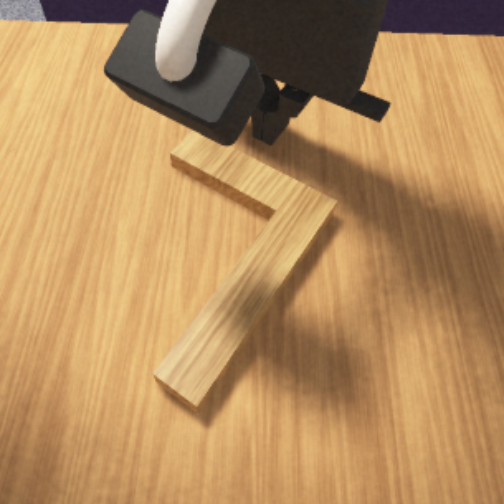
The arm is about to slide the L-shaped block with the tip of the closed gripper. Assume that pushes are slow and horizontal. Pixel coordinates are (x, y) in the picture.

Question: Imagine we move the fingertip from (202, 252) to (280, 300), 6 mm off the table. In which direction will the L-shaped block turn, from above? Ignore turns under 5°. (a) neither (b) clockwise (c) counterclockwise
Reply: c
